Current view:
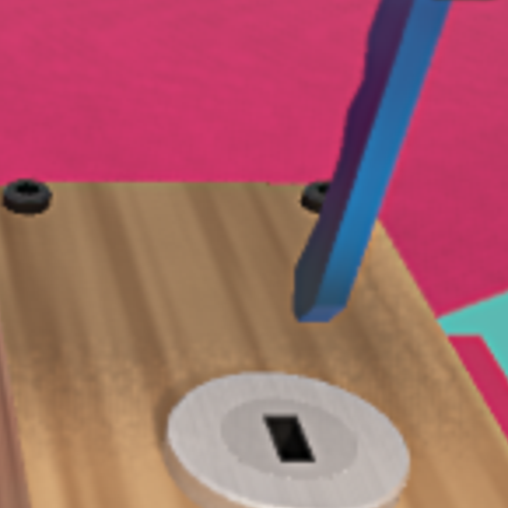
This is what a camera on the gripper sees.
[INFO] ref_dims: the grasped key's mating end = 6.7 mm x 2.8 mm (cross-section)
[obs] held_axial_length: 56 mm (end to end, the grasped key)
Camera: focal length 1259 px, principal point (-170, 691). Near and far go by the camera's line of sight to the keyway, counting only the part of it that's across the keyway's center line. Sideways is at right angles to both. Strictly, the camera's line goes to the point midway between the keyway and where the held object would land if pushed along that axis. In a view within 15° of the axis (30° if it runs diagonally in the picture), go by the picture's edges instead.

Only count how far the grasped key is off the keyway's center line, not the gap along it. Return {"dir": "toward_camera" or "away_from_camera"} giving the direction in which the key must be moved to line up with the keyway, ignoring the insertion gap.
{"dir": "toward_camera"}

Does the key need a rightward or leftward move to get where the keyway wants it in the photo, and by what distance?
Rightward, 1.6 mm
